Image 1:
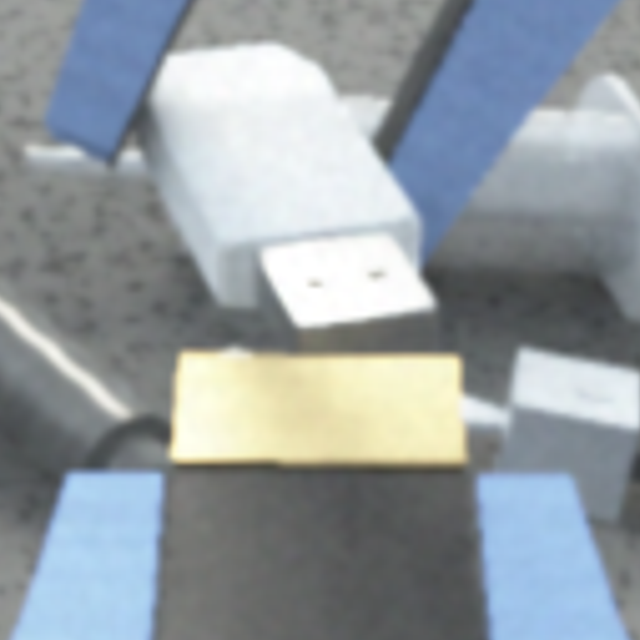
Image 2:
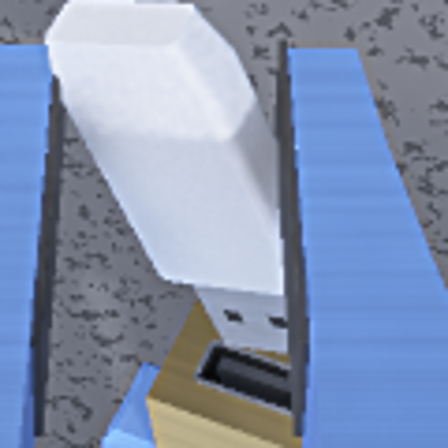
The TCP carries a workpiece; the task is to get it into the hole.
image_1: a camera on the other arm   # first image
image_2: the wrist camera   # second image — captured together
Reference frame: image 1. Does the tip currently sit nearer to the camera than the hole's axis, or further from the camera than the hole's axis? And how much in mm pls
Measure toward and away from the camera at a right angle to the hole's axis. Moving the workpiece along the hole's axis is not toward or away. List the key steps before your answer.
Image 1: tip at [366, 338], hole at [318, 427]
Image 2: tip at [281, 335], hole at [255, 378]
Let g be the gap along the axis, d the offset away from image 1's camera, and s the offset to the right in image 1
s ≈ 3.9 mm
In image 1 it looks 7.1 mm out along the axis: 0.59 g - 0.81 d + 0.01 s = 7.1
In image 2 it looks 4.0 mm out along the axis: 0.51 g + 0.73 d - 0.45 s = 4.0
Solving: g = 11.6 mm, d = -0.2 mm
Final answer: 0.2 mm nearer
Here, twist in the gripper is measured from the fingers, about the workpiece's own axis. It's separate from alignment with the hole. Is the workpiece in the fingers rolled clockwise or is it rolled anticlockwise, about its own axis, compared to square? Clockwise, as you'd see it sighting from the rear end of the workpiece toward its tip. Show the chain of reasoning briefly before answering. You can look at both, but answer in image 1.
Across its tip, its midline runs from [295, 349] to [436, 328]
Square in the fingers, that would run from [303, 320] to [428, 356]
So it's rolled about 26° clockwise
Final answer: clockwise
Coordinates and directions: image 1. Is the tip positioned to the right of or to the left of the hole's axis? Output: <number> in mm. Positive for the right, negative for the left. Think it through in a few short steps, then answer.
Tip at [366, 338], hole at [318, 427]
Gap along the axis ≈ 11.8 mm
Pushed straight in, it lands at [369, 424]
Its miss has a component of 51.2 px to the right
Scale that way ≈ 12.99 px/mm
Offset = 51.2 / 12.99 = 3.9 mm
Final answer: 3.9
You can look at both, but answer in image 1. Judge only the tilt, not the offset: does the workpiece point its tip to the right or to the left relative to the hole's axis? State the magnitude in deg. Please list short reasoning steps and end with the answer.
Tip at [366, 338]
30 mm back along its center line: [260, 162]
If it were straight, that would be at [360, 150]
The difference has a component of 100.6 px to the left
At about 11.18 px/mm, that's 100.6 / 11.18 = 9.0 mm
Its rear end leans asin(9.0 / 30) = 17° that way, so its tip points to the right
Final answer: 17° right
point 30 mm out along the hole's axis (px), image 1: [317, 222]
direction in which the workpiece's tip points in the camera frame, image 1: [0.31, 0.55, -0.77]
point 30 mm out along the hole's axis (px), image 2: [236, 224]
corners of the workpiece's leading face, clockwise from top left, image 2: [240, 312], [339, 325], [323, 360], [224, 345]
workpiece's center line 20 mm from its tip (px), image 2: [217, 212]
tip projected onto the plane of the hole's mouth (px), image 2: [287, 392]
